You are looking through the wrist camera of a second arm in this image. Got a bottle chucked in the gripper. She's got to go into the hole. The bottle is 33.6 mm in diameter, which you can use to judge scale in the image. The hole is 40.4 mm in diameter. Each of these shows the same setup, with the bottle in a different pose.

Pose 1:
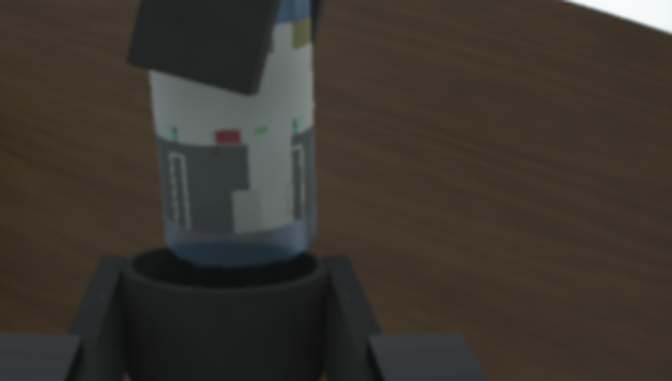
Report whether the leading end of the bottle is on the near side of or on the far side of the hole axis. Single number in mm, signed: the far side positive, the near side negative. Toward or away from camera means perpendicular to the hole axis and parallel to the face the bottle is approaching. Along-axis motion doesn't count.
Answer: 7.0

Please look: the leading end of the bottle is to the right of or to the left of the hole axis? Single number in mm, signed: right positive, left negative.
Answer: 3.7

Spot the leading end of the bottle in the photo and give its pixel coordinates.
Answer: (241, 241)

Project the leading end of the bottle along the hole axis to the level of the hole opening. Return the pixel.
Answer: (241, 255)

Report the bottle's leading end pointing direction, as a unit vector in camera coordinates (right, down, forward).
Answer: [0.06, 0.95, 0.29]

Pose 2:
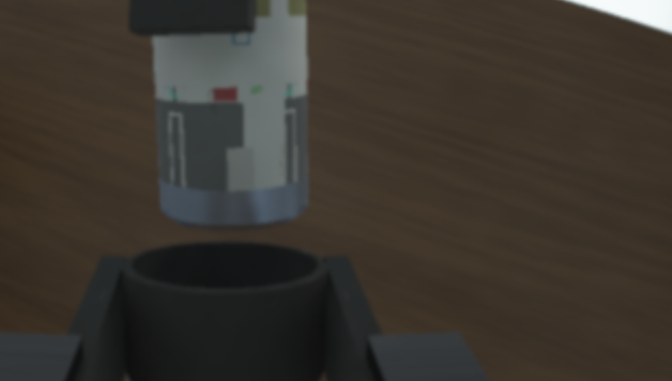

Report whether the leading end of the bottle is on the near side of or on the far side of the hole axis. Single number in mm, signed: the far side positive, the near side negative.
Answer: 11.7

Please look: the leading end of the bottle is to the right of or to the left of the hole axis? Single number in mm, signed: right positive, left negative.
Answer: 2.2

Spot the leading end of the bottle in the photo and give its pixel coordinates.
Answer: (234, 212)

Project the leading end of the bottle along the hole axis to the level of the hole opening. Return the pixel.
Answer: (234, 250)

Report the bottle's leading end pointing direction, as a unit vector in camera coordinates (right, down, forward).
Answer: [0.03, 0.98, 0.20]

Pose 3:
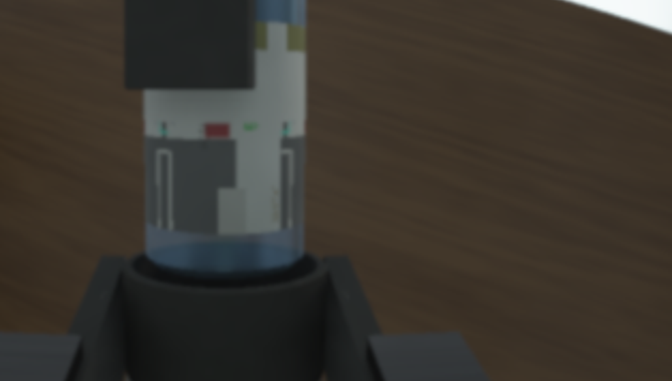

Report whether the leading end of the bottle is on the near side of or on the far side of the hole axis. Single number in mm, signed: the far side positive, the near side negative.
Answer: 0.0

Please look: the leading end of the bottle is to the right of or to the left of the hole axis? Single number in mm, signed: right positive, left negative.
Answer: 0.0

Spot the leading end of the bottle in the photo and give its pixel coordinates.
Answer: (224, 260)

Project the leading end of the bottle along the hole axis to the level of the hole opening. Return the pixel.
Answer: (224, 262)

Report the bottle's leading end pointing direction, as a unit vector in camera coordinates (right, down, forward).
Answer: [0.00, 0.99, 0.10]
